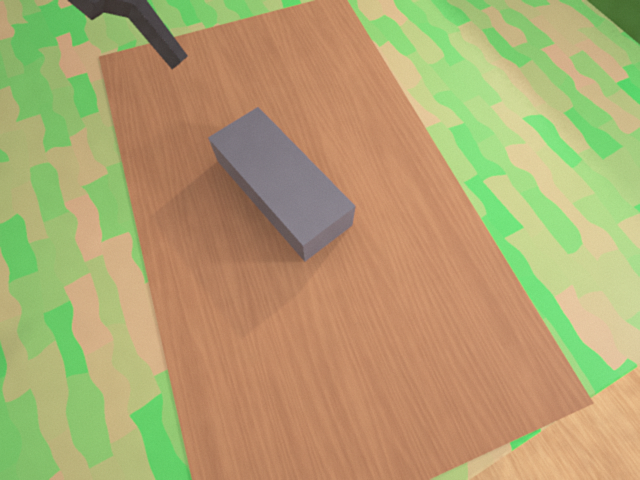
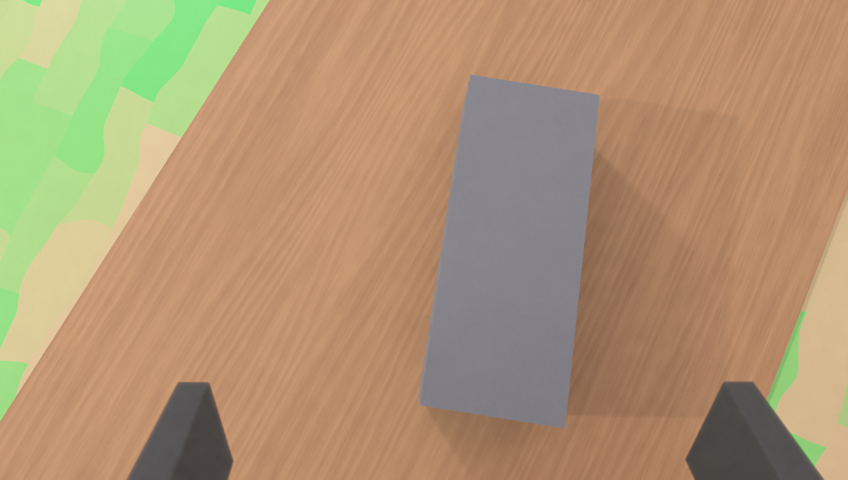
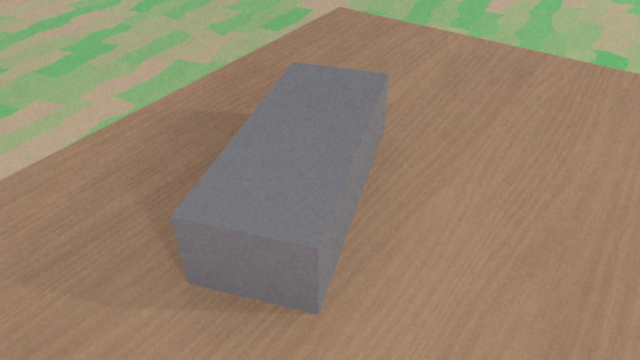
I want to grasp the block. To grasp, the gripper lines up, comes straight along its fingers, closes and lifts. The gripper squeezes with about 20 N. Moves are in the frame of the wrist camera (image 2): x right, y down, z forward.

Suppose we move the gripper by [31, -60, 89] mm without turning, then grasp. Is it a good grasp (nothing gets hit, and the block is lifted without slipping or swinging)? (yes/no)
no

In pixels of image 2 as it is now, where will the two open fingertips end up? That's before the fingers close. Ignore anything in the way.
[410, 159] and [661, 162]

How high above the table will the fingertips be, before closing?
39 mm
